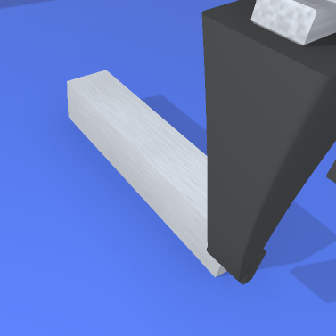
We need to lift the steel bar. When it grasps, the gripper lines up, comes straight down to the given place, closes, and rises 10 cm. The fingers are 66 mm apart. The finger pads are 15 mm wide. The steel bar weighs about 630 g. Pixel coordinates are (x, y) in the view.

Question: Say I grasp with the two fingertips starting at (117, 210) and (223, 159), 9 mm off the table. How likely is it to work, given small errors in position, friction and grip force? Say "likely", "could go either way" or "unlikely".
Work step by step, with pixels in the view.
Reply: Way in: clear.
The fingers overlap it by 15 mm from their tips.
Width at the pads: 26 mm
Once gripped, the pads press on it head-on.
Weight: about 630 g
Center of mass: (151, 156), 18 mm horizontally from the middle of where it's gripped
The pads can hold that.
Answer: likely
